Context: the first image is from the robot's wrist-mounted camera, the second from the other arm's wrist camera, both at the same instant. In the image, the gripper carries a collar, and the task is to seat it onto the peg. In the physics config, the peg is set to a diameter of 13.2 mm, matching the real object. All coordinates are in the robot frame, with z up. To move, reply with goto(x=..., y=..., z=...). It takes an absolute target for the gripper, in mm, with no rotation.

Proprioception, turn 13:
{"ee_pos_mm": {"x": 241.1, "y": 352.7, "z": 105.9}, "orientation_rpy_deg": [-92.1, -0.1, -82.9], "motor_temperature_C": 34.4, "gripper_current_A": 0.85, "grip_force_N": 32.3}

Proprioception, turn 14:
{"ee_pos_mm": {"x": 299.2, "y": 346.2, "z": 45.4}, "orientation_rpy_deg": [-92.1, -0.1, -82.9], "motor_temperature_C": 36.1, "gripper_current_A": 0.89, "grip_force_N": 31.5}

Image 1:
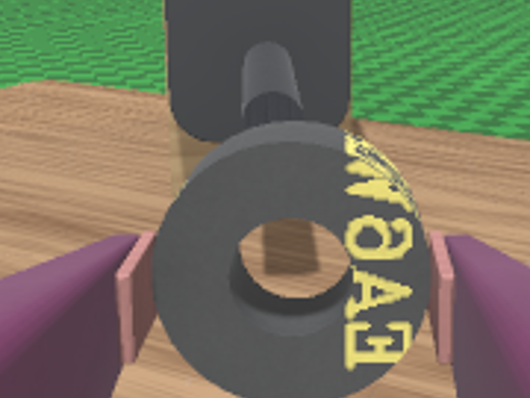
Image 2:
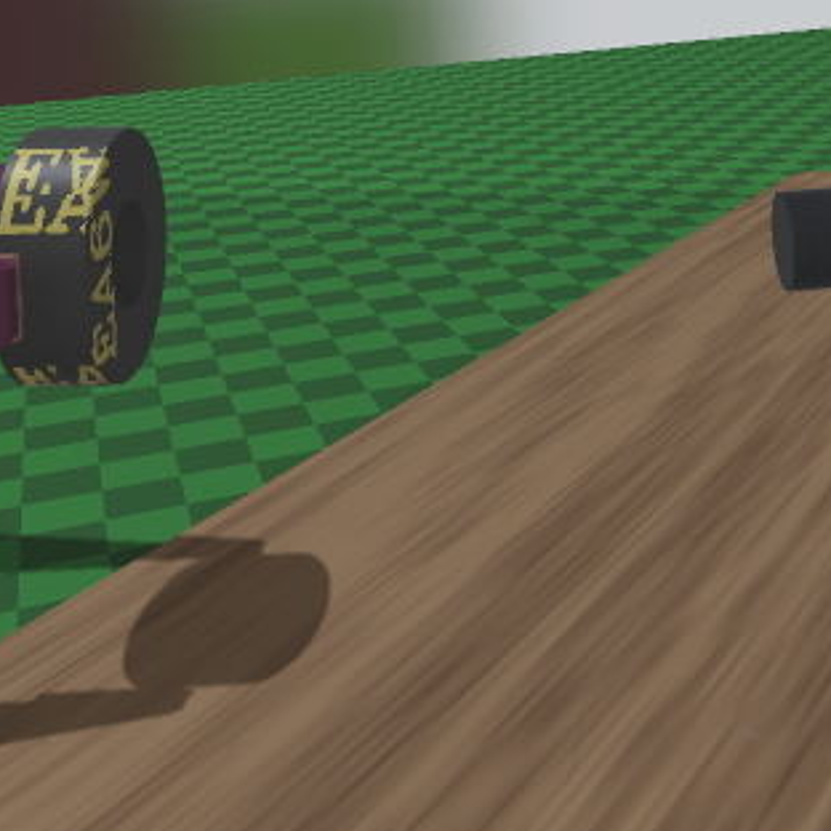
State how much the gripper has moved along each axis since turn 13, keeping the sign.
{"x": 58.1, "y": -6.5, "z": -60.5}
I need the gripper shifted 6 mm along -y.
goto(x=299.2, y=340.2, z=45.4)
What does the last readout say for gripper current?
0.89 A
